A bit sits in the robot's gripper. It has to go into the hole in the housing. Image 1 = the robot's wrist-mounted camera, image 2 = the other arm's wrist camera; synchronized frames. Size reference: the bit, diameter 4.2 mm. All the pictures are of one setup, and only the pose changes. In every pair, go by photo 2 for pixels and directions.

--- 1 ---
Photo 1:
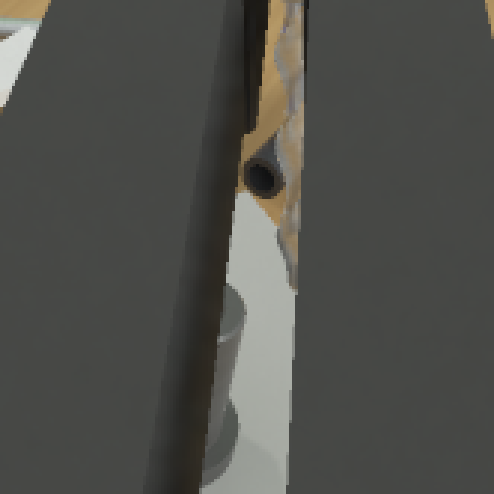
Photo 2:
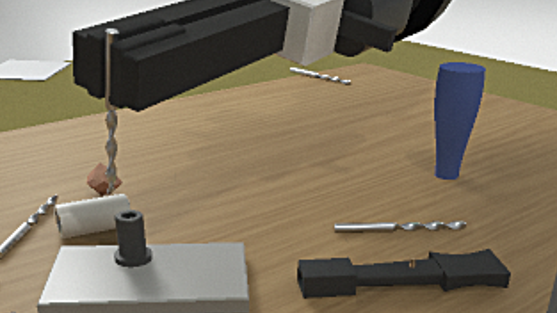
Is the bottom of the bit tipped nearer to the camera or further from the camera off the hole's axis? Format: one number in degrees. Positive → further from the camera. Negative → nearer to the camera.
10
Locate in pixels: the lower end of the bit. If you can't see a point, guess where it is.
(111, 190)

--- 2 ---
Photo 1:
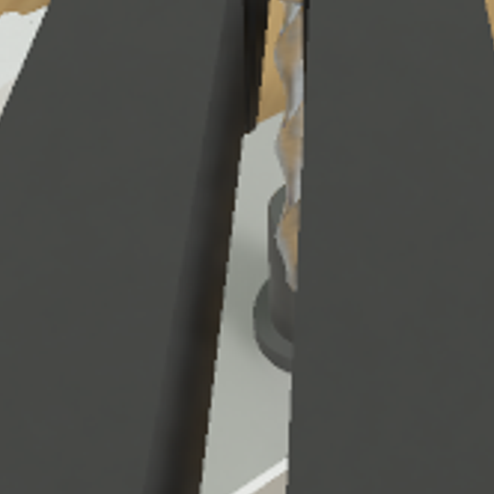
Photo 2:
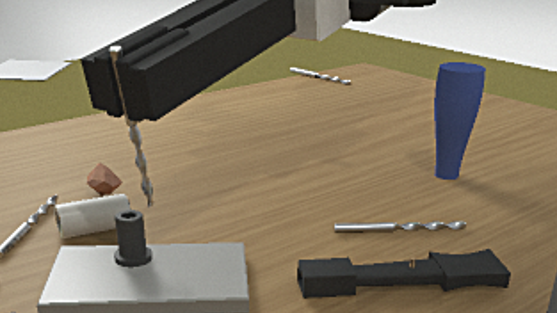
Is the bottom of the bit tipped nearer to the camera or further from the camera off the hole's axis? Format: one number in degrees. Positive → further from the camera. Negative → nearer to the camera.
7
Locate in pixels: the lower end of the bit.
(150, 204)
